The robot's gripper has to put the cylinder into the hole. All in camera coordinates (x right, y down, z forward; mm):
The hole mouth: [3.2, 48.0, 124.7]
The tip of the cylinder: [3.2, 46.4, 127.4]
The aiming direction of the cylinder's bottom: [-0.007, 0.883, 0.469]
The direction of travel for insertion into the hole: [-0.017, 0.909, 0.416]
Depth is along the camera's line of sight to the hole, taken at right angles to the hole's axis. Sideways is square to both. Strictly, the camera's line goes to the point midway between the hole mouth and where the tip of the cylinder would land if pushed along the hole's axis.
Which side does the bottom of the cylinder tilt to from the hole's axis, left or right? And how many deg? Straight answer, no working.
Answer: 0°

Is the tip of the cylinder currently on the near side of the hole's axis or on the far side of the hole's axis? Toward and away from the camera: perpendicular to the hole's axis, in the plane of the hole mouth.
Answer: Far side

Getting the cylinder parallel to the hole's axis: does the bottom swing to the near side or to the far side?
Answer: Near side
